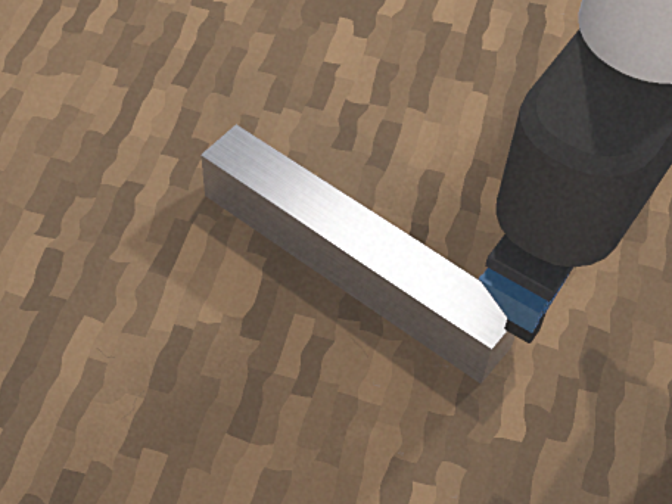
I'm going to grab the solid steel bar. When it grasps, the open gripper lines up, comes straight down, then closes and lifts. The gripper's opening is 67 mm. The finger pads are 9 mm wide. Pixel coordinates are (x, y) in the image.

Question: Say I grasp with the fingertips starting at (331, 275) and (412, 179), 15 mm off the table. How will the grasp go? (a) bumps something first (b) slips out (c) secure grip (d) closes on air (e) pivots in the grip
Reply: c
